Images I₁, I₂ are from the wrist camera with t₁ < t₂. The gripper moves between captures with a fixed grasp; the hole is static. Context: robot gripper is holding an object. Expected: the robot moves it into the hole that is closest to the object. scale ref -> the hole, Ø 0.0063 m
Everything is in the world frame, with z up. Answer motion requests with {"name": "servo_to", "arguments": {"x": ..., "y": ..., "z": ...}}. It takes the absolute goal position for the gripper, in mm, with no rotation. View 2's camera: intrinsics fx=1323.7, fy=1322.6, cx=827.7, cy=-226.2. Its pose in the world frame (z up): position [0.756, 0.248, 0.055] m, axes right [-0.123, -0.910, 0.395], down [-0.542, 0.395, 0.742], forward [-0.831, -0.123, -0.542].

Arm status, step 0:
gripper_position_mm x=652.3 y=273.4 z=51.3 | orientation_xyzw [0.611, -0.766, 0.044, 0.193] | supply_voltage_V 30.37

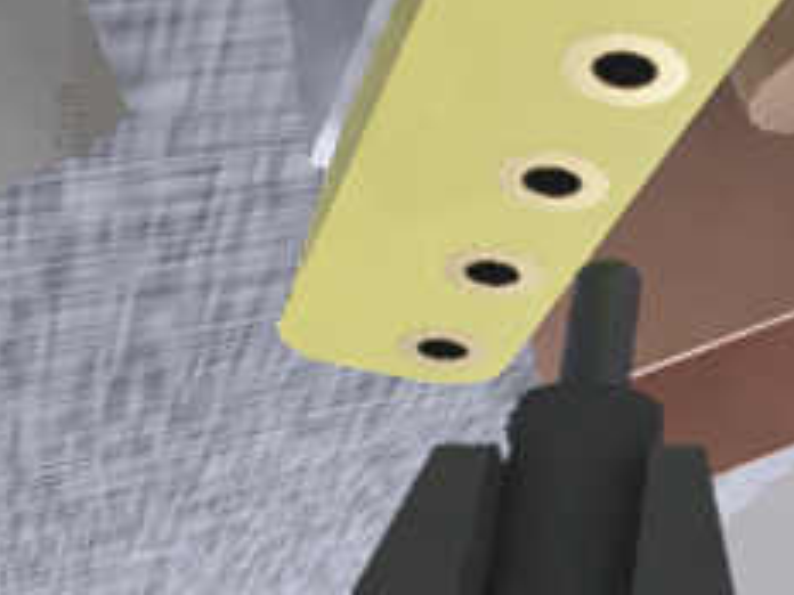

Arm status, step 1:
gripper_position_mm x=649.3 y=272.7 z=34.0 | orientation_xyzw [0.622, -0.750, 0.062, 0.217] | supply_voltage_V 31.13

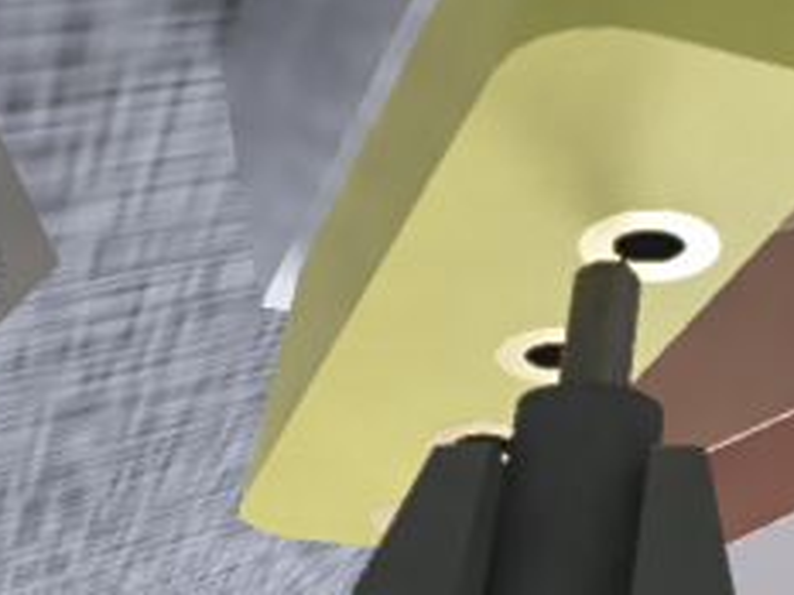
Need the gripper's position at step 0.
x=652.3 y=273.4 z=51.3
